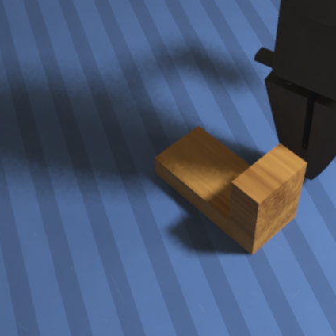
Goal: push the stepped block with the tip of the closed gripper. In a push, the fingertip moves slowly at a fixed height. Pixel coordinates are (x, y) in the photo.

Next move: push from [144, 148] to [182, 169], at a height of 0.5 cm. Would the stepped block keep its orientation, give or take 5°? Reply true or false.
true

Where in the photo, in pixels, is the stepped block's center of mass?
[238, 188]
